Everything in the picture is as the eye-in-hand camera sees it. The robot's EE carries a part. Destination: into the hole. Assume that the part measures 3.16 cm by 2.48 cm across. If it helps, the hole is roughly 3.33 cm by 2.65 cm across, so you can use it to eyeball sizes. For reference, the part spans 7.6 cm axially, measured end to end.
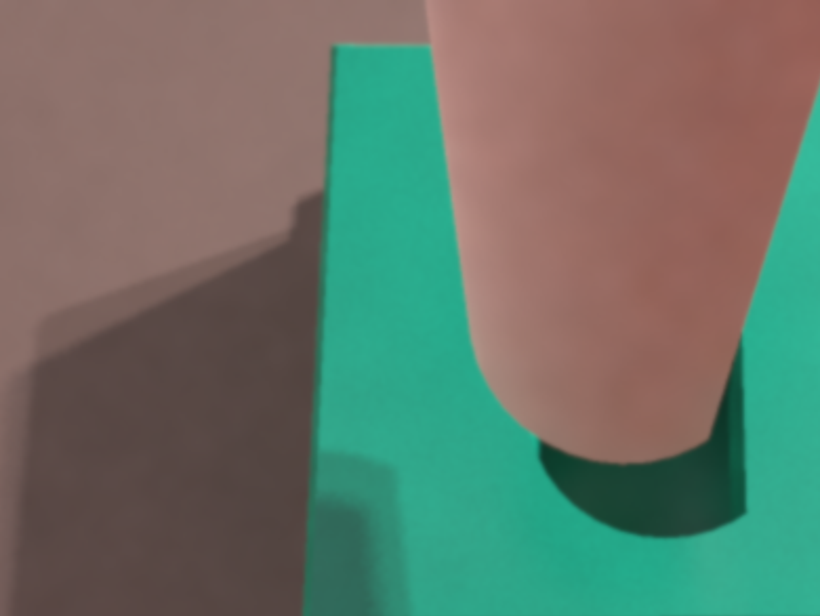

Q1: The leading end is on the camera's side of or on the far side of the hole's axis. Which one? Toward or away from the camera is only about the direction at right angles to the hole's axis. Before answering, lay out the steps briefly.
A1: Leading end at (621, 318), hole at (664, 410)
Gap along the axis ≈ 23.5 mm
Pushed straight in, it lands at (621, 421)
Its miss has a component of 12.1 px towards the camera
Scale that way ≈ 7.53 px/mm
Offset = 12.1 / 7.53 = 1.6 mm
=> camera's side

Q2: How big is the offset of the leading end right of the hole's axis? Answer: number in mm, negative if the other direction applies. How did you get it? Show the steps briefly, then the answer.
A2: Leading end at (621, 318), hole at (664, 410)
Gap along the axis ≈ 23.5 mm
Pushed straight in, it lands at (621, 421)
Its miss has a component of 42.4 px left
Scale that way ≈ 8.16 px/mm
Offset = 42.4 / 8.16 = 5.2 mm
=> -5.2

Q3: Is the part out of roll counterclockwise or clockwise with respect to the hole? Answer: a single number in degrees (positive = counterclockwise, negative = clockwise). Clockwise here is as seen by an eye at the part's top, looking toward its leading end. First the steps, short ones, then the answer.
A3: Across its leading end, its midline runs from (502, 314) to (738, 322)
Matched to the hole, that would run from (502, 314) to (738, 322)
So it's rolled about 0°
=> 0

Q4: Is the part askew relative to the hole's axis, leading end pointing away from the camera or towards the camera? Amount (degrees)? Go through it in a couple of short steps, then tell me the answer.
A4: If it were straight, the part would be seen about 31° from end-on
It's seen about 26° from end-on
Its top leans 31 - 26 = 5° towards the camera, so its leading end points away from the camera
=> away, 5°

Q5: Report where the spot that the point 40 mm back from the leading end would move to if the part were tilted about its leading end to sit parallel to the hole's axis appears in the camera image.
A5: (620, 33)
